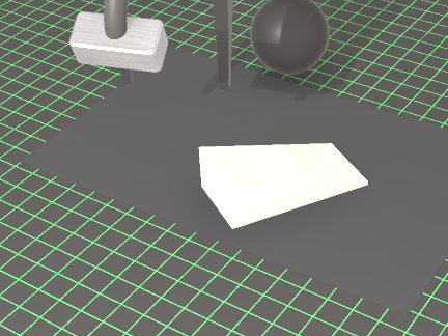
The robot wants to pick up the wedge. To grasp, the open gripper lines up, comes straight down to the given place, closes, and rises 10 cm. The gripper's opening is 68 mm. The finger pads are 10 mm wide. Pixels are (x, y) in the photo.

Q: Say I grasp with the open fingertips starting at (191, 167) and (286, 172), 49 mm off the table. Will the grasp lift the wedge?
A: No.
